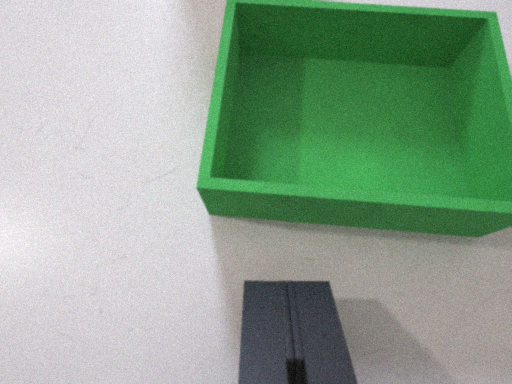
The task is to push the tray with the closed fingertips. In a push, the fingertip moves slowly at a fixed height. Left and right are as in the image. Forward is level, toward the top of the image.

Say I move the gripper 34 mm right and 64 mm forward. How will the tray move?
It slides, and turns counterclockwise by about 5° (seen from above).

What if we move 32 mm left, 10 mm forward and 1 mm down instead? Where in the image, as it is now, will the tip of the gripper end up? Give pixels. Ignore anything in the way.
[197, 275]

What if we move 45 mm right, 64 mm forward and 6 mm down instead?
[381, 150]

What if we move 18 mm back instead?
[286, 361]

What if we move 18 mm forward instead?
[283, 254]

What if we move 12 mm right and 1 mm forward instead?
[319, 301]
